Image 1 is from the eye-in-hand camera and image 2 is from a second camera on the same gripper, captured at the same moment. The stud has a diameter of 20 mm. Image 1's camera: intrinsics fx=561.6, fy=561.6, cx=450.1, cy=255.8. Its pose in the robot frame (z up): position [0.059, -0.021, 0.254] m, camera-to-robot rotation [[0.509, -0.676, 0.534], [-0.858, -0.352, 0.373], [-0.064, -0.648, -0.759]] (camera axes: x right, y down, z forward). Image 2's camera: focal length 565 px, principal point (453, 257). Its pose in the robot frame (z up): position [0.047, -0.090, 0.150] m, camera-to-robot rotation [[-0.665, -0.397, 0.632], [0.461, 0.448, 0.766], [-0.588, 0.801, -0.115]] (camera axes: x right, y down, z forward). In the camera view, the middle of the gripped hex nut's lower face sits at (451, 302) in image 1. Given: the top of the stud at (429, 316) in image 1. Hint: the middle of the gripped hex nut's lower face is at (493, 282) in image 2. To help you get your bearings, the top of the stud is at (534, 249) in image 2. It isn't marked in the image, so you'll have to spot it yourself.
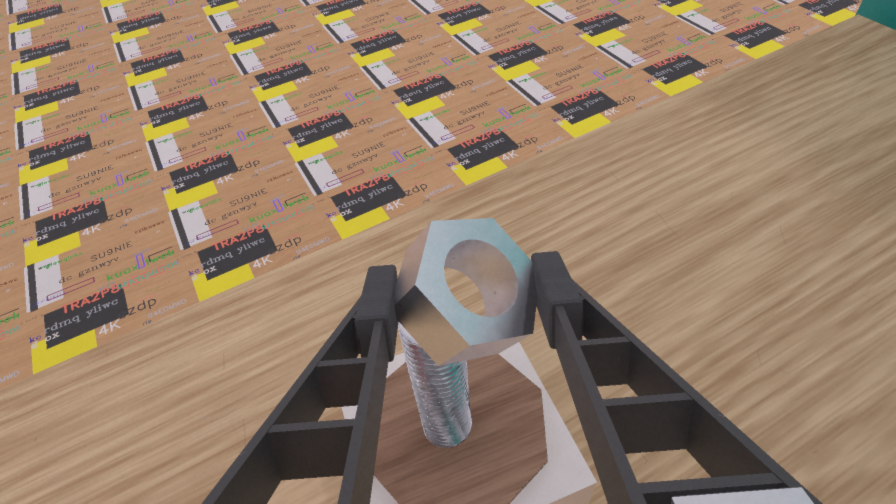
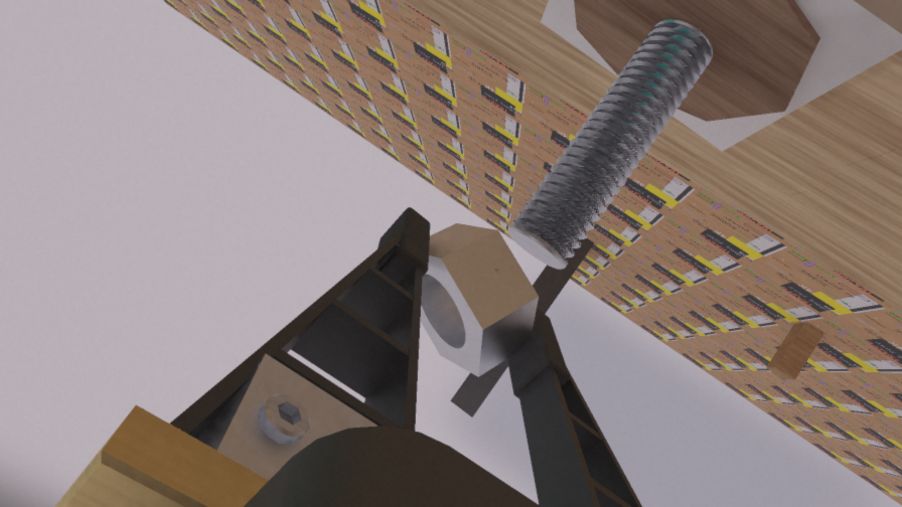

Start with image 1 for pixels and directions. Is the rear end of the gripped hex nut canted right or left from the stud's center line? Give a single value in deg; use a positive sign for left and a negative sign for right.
-28
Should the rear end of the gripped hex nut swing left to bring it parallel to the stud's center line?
Yes
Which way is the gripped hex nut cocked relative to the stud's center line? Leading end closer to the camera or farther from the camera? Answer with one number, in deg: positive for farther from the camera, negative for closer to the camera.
16
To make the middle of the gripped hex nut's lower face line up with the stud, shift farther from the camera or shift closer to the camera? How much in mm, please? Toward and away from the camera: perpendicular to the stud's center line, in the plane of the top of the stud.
Farther, 7.2 mm
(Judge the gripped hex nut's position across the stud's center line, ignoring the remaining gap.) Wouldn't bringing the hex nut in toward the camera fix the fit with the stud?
No
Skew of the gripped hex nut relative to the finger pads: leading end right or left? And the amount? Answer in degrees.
Left, 29°
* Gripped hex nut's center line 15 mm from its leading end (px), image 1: (478, 280)
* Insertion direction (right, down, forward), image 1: [0.06, 0.65, 0.76]
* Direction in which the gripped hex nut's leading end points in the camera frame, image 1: [-0.44, 0.43, 0.79]
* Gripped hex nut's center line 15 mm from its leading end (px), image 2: (446, 307)
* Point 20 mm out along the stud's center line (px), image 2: (493, 307)
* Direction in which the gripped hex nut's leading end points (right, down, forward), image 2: [0.80, -0.41, 0.44]
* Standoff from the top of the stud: 15.4 mm
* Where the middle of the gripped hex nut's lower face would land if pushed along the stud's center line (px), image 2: (526, 235)
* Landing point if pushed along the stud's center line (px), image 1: (454, 333)
